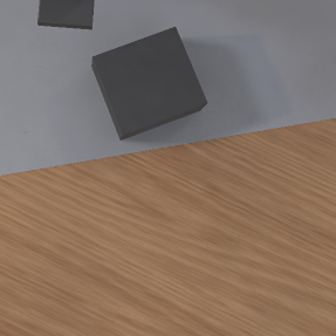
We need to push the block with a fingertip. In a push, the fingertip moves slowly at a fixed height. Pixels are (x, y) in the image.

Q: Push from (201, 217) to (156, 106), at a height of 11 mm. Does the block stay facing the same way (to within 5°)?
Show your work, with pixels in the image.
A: In the image, it goes mostly up.
The center of mass is at (147, 84).
The push's line passes through the center of mass.
Pushing up, through the center of mass, slides it with almost no turn.
Answer: Yes.
